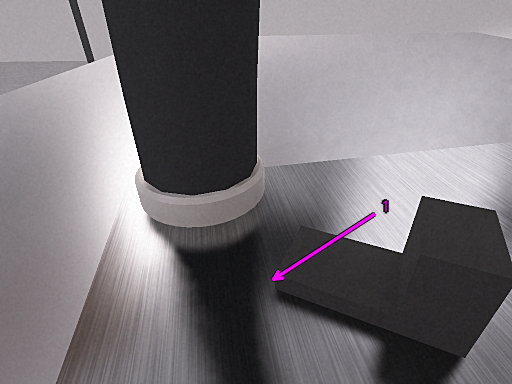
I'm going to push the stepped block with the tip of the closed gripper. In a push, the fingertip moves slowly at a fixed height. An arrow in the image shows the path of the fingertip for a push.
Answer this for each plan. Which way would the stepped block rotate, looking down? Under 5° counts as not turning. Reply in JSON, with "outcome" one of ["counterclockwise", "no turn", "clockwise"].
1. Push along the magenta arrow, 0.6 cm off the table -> {"outcome": "counterclockwise"}
